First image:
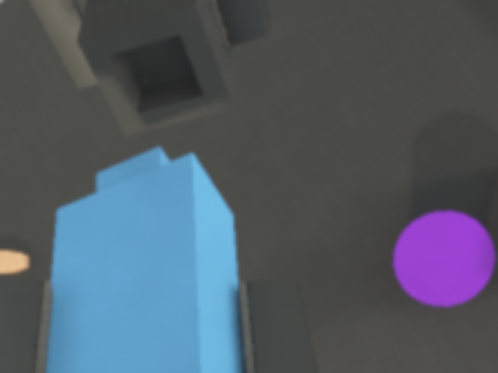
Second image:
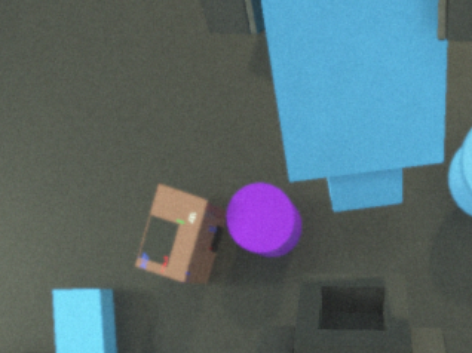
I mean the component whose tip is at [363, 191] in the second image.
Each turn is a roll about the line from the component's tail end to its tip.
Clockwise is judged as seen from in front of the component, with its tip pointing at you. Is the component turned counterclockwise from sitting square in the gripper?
No

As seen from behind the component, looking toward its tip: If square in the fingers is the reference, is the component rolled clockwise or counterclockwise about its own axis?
Counterclockwise
